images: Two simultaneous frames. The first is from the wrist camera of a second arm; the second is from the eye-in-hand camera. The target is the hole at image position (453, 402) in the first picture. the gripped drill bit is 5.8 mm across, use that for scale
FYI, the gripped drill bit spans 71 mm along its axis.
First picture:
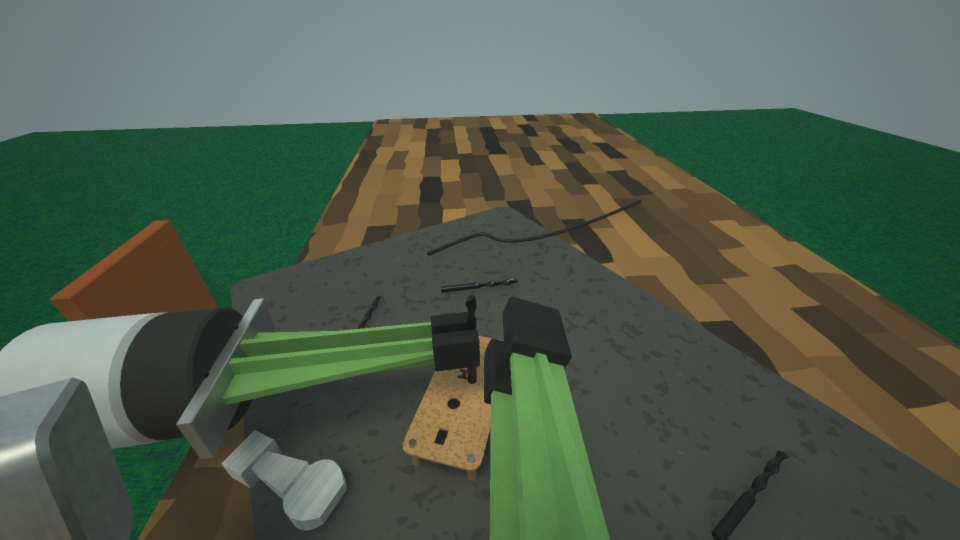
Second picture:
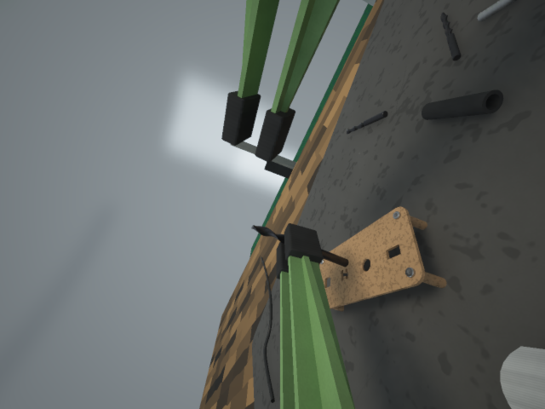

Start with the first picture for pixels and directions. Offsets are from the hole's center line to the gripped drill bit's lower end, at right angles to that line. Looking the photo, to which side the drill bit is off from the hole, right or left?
Right
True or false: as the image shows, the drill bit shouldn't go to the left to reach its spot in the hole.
False
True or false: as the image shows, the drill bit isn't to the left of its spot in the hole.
True
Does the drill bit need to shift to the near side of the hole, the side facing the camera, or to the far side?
near
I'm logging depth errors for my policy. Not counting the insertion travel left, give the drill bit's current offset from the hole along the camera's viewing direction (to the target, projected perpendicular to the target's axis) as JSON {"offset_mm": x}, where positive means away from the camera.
{"offset_mm": 14.2}
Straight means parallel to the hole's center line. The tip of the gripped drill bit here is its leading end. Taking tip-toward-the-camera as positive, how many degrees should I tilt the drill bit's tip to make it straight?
3.7 degrees
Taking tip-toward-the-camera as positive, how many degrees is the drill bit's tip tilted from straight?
-3.7 degrees
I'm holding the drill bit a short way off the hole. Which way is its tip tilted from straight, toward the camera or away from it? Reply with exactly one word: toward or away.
away
